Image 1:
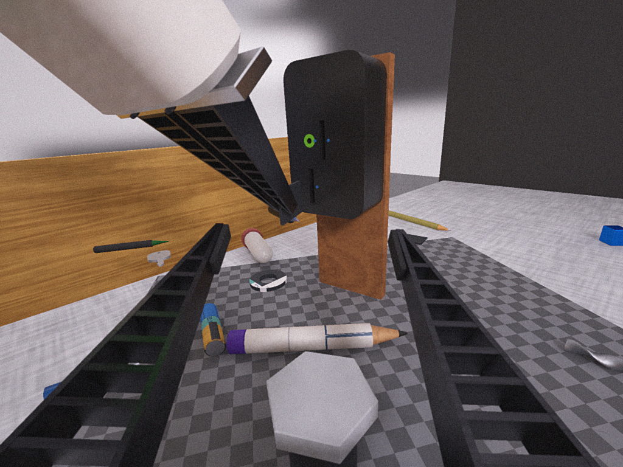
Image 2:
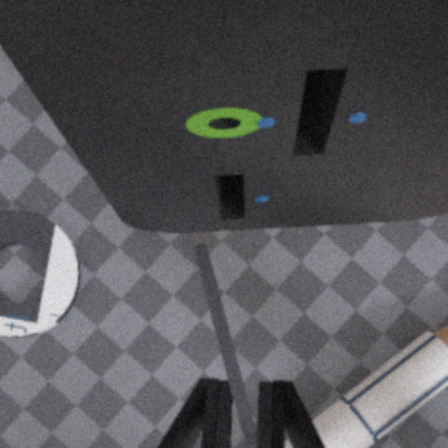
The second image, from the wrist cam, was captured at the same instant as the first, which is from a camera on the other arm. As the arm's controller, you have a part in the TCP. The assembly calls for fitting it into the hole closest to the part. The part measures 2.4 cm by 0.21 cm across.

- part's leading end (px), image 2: [204, 259]
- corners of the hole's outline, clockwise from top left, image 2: [214, 175], [243, 173], [245, 218], [221, 220]
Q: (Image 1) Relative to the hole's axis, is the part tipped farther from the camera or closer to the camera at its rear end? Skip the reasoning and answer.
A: closer
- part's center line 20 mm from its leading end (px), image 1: [288, 203]
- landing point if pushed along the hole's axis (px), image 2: [201, 211]
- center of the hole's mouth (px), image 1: [311, 186]
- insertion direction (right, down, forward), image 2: [-0.05, -1.00, 0.01]
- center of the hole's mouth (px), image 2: [231, 199]
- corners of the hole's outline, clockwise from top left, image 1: [308, 168], [313, 168], [314, 203], [310, 202]
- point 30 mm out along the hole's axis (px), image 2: [241, 382]
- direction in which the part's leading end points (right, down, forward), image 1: [0.38, -0.35, 0.86]
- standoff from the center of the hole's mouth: 8 mm
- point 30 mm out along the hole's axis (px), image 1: [286, 195]
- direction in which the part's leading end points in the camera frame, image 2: [-0.26, -0.97, 0.01]
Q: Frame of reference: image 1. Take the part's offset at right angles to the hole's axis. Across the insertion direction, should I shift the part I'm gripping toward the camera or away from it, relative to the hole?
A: I should shift it toward the camera.
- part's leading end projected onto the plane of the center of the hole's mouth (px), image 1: [306, 194]
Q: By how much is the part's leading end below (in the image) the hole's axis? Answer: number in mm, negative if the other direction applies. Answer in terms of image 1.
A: 4
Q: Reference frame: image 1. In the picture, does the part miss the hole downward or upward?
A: It misses downward in the picture.
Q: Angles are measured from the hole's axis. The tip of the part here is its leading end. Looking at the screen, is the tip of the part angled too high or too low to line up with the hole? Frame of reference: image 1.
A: Too high
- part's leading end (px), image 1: [300, 196]
